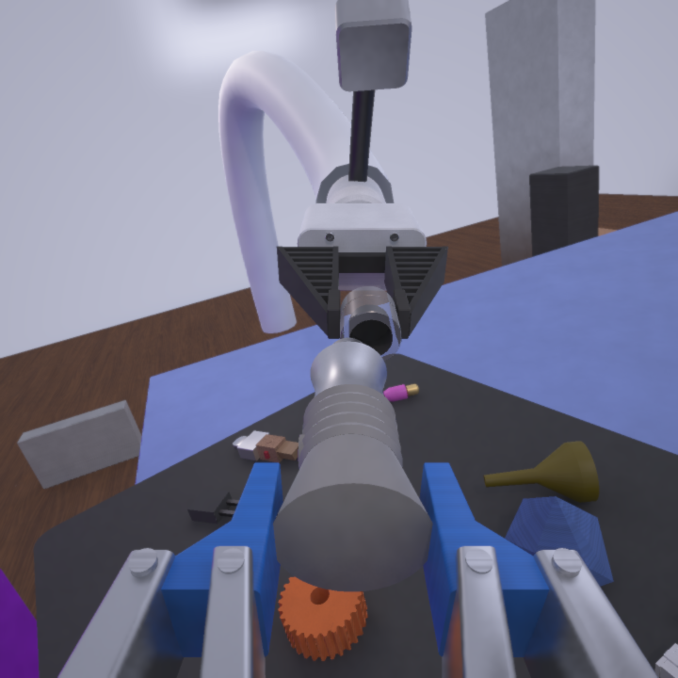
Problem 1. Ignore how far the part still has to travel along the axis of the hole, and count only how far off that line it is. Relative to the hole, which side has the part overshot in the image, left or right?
Left
